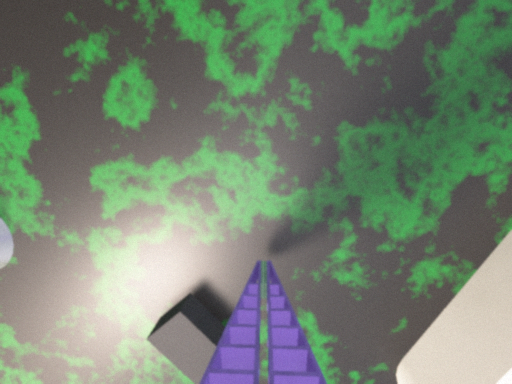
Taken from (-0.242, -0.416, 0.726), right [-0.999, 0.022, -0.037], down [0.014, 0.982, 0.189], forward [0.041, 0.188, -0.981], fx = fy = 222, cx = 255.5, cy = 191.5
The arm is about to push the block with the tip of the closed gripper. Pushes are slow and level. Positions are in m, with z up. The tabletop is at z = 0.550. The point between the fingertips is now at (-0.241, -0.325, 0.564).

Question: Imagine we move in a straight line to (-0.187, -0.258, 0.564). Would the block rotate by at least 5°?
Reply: No.
